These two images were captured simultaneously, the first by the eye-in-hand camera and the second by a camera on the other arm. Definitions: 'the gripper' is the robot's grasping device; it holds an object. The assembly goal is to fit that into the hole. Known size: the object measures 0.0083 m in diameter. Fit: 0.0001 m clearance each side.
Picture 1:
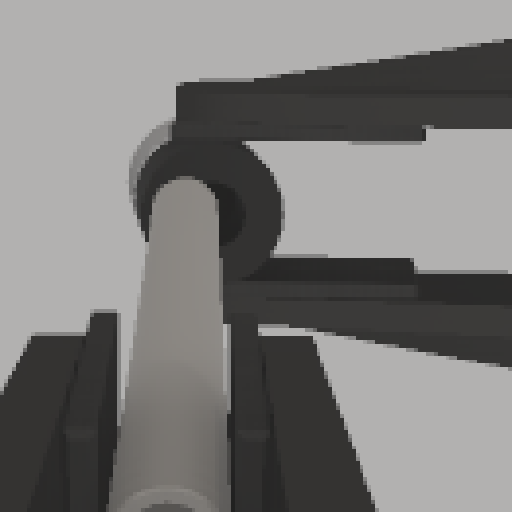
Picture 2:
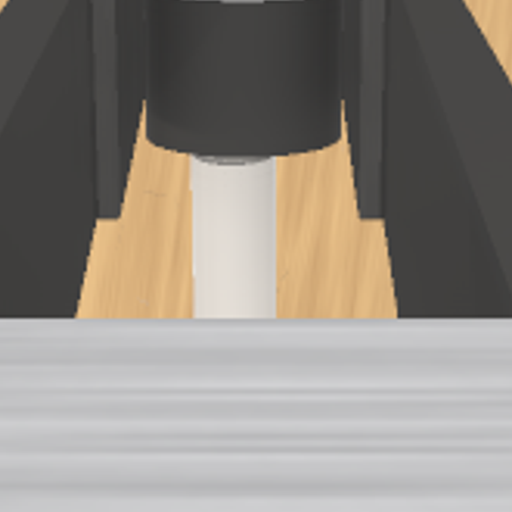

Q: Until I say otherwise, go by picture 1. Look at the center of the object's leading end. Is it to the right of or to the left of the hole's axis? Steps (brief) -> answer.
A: Tip at (185, 210), hole at (212, 215)
Gap along the axis ≈ 2.5 mm
Pushed straight in, it lands at (183, 207)
Its miss has a component of 29.1 px to the left
Scale that way ≈ 7.72 px/mm
Offset = 29.1 / 7.72 = 3.8 mm
So: Left

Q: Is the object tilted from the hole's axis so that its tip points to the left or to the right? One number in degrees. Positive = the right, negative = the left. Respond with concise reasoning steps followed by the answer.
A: Tip at (185, 210)
50 mm back along its center line: (180, 292)
If it were straight, that would be at (224, 288)
The difference has a component of 43.7 px to the left
At about 9.68 px/mm, that's 43.7 / 9.68 = 4.5 mm
Its tail end leans asin(4.5 / 50) = 5° that way, so its tip points to the right
So: +5

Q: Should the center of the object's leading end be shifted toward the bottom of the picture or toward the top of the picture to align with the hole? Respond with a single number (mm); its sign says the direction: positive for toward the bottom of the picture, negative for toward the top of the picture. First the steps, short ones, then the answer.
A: Tip at (185, 210), hole at (212, 215)
Gap along the axis ≈ 2.5 mm
Pushed straight in, it lands at (183, 207)
Its miss has a component of 8.6 px toward the top of the picture
Scale that way ≈ 7.68 px/mm
Offset = 8.6 / 7.68 = 1.1 mm
So: +1.1
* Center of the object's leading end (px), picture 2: (233, 151)
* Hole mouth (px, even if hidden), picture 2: (243, 135)
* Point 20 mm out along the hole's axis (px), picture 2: (244, 338)
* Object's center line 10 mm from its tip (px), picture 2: (234, 248)
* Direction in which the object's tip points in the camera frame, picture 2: [-0.01, -0.98, -0.21]
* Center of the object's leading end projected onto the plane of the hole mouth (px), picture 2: (233, 126)

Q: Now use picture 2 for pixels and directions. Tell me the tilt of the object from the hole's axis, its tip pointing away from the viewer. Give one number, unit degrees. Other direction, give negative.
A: -5

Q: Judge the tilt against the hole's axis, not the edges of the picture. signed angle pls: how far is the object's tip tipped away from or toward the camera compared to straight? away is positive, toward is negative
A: -5°
